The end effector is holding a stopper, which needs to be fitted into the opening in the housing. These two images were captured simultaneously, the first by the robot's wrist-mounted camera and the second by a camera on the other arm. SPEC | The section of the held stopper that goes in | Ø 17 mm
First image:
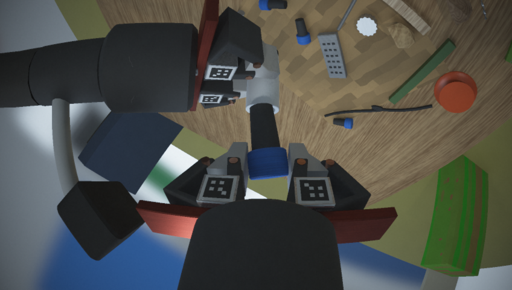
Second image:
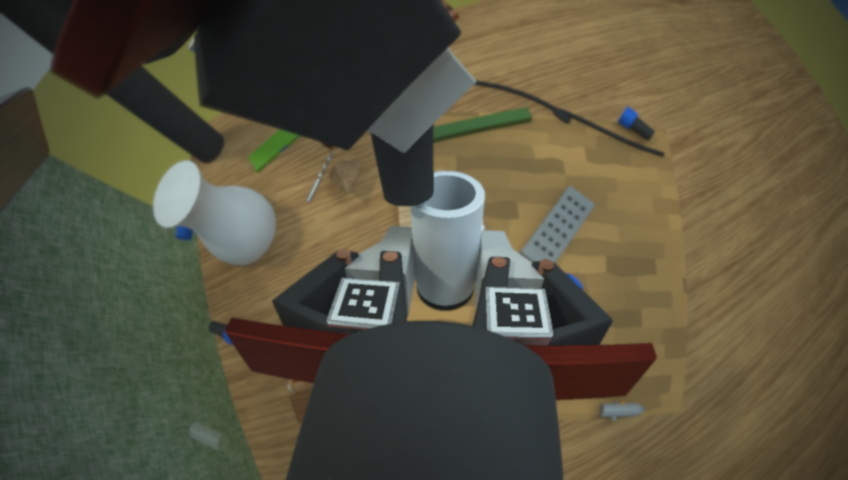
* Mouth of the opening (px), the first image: (262, 110)
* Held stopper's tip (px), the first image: (261, 107)
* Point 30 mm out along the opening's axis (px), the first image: (261, 153)
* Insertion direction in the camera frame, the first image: [0.03, -0.98, 0.20]
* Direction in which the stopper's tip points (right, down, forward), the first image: [-0.11, -0.97, 0.20]
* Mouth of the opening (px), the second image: (447, 191)
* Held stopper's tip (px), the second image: (408, 193)
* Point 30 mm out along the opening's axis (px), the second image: (447, 100)
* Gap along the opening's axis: 3 mm
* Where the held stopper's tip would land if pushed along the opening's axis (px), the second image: (409, 200)
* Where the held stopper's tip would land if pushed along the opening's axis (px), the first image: (261, 103)

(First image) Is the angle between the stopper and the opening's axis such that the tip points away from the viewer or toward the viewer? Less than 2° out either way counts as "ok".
ok

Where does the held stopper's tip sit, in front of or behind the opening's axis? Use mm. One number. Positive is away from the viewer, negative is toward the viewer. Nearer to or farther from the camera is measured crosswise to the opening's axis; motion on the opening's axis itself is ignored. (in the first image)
-12

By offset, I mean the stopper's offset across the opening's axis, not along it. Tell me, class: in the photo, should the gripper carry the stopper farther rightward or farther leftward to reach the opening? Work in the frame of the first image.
It should carry it farther rightward.

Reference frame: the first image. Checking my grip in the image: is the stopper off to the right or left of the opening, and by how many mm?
Left, 1 mm

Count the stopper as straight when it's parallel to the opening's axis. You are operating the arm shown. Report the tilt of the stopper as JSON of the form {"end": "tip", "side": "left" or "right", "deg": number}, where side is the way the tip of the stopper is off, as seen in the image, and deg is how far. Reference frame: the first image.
{"end": "tip", "side": "left", "deg": 8}

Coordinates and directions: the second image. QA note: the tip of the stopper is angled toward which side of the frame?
Right
